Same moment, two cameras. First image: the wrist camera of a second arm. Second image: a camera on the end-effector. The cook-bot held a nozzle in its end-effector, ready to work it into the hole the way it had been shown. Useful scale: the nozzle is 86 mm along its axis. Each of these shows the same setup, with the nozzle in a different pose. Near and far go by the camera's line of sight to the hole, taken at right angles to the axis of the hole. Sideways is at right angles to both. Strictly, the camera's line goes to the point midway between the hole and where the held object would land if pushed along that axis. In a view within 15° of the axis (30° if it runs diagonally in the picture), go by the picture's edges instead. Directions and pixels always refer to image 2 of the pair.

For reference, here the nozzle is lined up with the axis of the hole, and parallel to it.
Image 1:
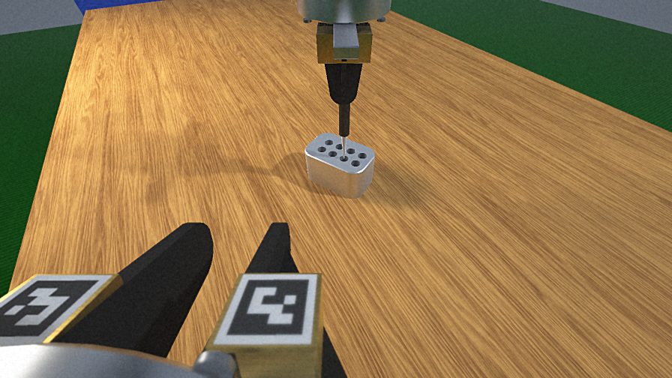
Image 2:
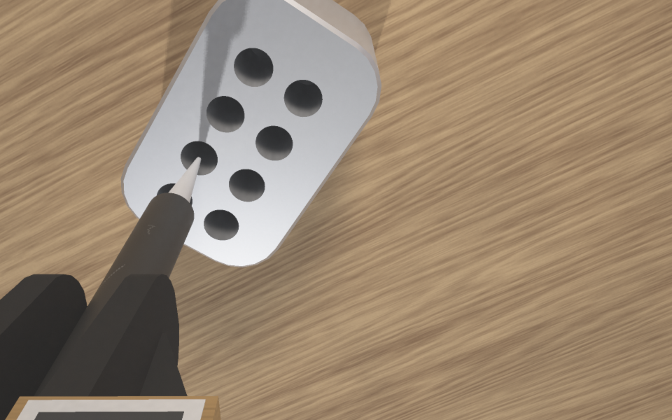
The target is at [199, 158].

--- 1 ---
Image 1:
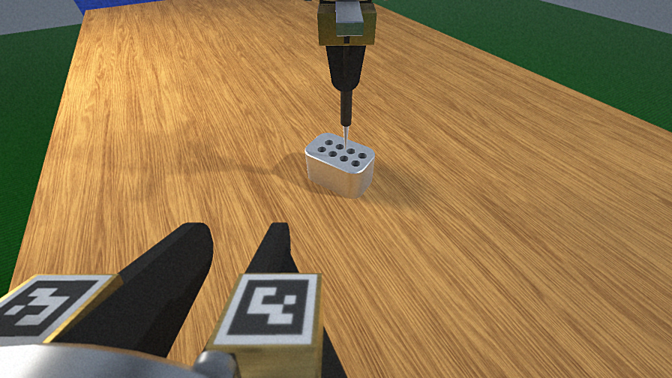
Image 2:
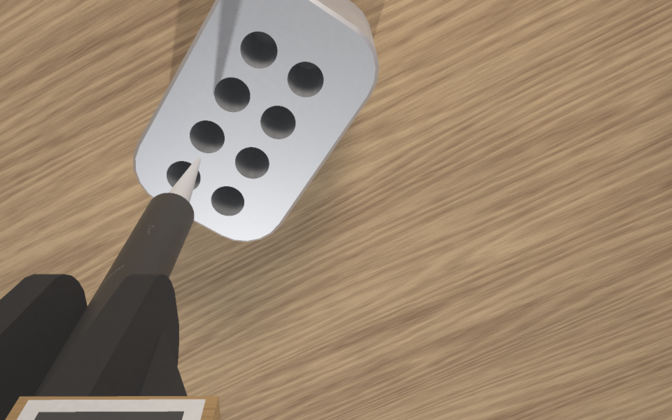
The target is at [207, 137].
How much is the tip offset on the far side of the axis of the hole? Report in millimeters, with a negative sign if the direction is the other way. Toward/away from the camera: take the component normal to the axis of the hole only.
1.3

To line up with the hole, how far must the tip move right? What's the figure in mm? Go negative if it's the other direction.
-0.6

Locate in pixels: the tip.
[198, 159]

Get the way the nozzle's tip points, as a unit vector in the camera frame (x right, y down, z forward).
[-0.01, -0.44, 0.90]

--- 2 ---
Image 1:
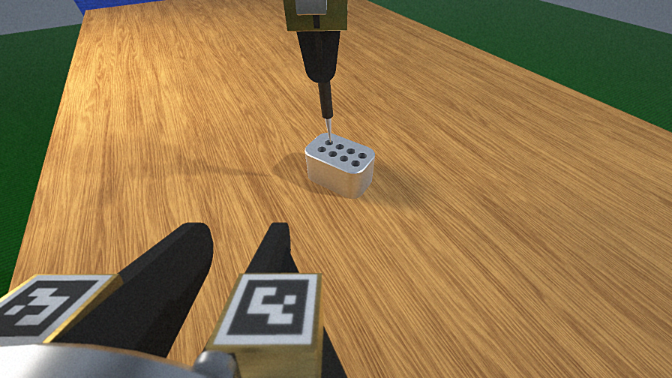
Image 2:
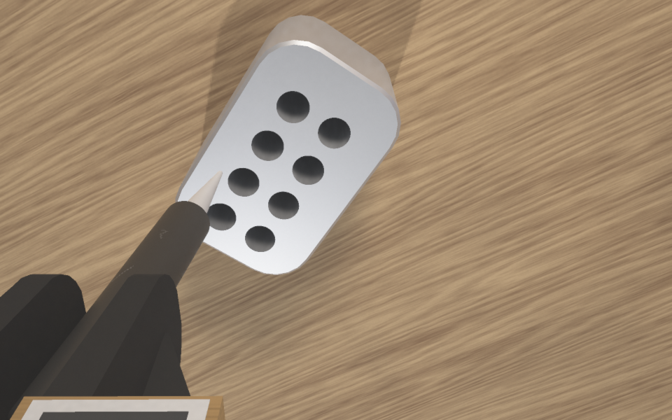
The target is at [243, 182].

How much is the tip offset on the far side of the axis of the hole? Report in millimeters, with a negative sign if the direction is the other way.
-10.5

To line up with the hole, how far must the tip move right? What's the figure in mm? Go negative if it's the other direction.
6.2

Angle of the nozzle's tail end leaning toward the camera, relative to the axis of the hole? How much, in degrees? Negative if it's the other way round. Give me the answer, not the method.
1

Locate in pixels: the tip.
[220, 172]

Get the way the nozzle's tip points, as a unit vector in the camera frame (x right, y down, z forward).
[0.06, -0.39, 0.92]

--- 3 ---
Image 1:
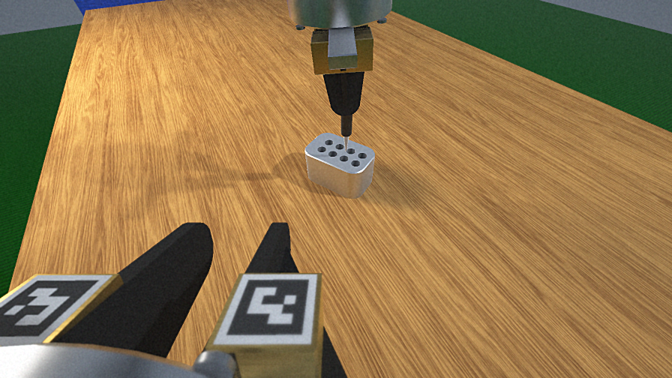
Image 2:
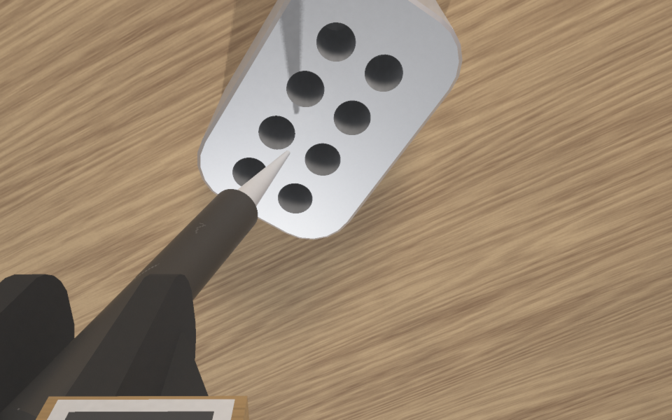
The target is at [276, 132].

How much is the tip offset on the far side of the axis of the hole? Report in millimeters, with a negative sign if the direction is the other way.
1.4

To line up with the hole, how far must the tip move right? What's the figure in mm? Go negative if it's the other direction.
-3.3

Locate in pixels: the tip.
[287, 152]

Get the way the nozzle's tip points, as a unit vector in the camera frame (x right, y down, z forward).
[0.28, -0.47, 0.84]

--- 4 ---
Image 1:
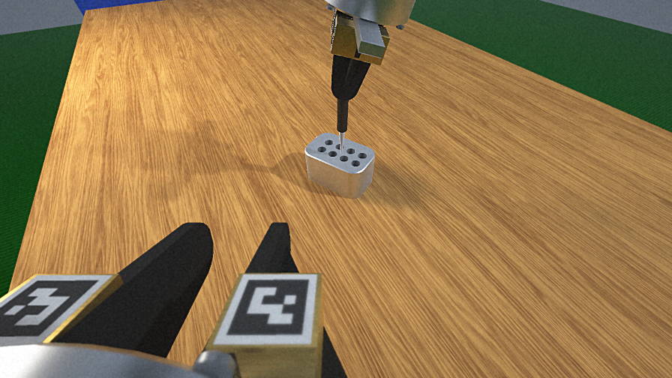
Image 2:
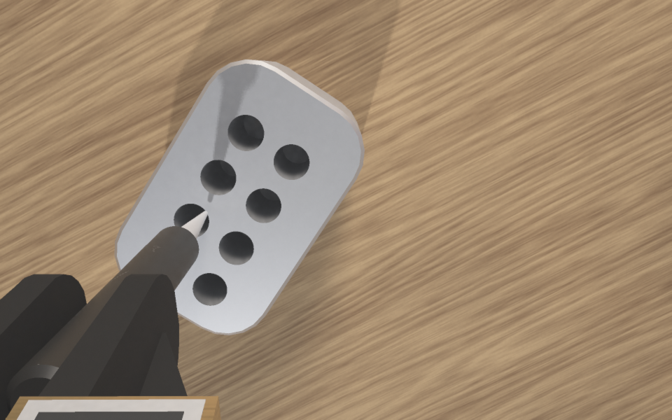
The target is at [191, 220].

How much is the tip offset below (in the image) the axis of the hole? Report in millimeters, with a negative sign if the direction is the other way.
-2.5

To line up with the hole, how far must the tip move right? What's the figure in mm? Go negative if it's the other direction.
-4.0

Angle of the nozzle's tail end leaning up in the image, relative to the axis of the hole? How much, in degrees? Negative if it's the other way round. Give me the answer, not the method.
-1

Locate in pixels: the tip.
[205, 213]

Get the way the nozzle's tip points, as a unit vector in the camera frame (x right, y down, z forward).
[0.00, -0.24, 0.97]

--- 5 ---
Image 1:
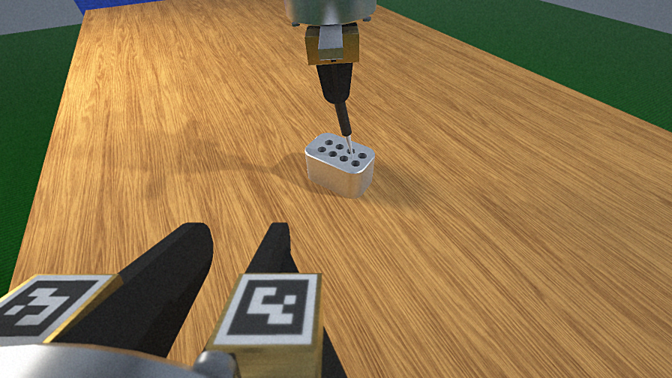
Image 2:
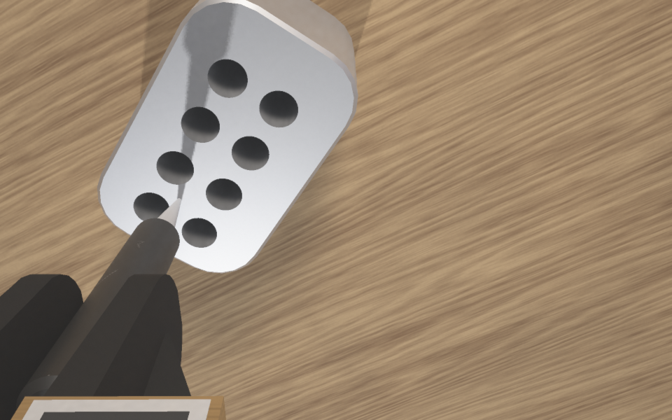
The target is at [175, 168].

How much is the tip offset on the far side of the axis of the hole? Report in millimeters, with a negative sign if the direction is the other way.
7.4

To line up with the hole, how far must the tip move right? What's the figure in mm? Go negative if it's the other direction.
-3.9

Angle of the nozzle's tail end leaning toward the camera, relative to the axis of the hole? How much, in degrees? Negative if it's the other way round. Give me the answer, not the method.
13

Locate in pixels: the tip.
[179, 200]

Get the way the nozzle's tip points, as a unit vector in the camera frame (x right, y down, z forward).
[-0.08, -0.29, 0.95]
